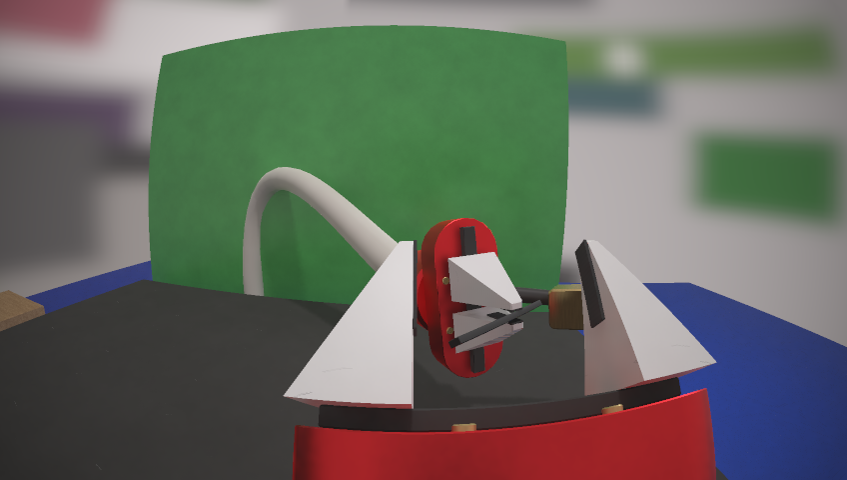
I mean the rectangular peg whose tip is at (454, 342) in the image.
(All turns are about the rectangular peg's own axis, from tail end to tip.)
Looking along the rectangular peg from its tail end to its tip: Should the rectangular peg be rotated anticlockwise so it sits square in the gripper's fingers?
yes

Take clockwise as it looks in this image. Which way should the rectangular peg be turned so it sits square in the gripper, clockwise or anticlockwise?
clockwise

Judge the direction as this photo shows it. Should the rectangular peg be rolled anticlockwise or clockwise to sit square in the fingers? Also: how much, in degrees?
29.5° clockwise

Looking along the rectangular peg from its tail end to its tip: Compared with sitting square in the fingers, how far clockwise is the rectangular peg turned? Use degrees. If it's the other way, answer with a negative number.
29.5
